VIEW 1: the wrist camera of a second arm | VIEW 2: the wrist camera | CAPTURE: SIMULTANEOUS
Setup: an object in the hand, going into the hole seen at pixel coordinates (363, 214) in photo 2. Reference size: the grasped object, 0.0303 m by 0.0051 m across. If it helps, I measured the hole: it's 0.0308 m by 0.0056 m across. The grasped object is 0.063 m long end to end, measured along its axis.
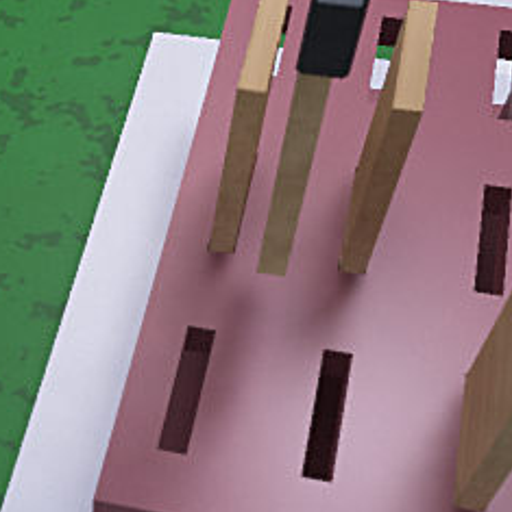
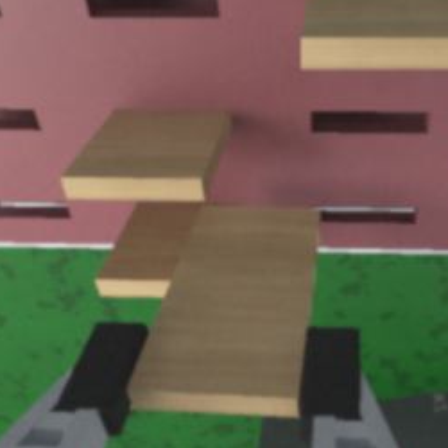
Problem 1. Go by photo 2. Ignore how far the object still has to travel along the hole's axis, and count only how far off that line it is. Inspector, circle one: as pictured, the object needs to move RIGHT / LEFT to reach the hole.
Right

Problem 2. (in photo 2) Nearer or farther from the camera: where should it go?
farther

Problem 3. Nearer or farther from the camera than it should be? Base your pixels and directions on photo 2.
nearer

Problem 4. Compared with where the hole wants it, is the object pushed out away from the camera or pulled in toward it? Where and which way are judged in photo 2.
Pulled in
